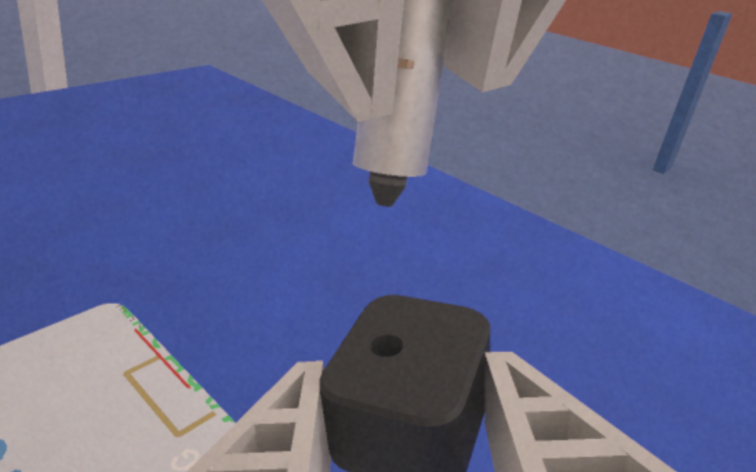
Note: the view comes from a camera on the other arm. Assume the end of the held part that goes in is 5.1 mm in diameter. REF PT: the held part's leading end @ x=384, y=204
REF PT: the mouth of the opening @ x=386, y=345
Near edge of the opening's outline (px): x=387, y=356
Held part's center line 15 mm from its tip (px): x=399, y=93
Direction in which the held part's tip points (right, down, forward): [-0.12, 0.97, 0.21]
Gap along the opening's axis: 32.4 mm
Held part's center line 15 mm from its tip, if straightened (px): x=376, y=97
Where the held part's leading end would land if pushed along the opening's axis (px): x=398, y=386
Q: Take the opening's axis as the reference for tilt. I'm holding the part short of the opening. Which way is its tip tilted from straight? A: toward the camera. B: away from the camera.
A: A
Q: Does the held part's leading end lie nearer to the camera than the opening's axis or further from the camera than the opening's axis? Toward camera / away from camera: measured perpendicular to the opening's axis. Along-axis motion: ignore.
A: Nearer
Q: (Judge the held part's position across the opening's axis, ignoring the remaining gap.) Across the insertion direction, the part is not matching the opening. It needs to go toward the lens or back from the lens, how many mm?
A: Back from the lens, 9.9 mm.
